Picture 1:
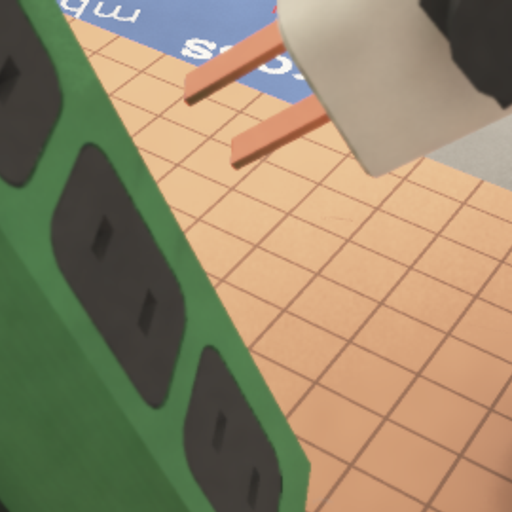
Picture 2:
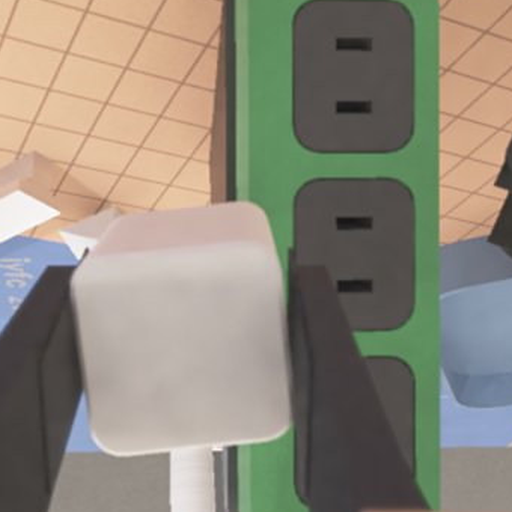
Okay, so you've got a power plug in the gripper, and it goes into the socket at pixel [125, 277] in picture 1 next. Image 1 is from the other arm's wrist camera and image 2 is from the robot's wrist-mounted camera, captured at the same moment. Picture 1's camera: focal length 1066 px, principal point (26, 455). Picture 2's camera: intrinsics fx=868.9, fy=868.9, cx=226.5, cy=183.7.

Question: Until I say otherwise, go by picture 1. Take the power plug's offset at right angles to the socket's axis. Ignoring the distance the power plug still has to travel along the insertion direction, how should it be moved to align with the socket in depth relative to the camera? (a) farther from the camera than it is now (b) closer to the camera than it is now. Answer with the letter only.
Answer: b
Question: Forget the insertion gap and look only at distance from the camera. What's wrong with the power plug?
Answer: Too far from the camera.
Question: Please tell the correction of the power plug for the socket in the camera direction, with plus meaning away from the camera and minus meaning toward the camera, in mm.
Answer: -28.0 mm
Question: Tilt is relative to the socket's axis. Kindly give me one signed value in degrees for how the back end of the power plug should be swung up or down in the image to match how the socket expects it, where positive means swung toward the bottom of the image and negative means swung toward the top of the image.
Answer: +8.3°
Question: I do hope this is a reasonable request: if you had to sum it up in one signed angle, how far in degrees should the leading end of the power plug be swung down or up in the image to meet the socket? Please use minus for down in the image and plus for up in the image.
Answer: +8.3°
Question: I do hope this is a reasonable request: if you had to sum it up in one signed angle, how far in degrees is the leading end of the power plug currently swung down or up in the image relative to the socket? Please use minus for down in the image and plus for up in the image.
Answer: -8.3°
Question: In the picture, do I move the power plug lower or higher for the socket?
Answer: Move it lower in the picture.
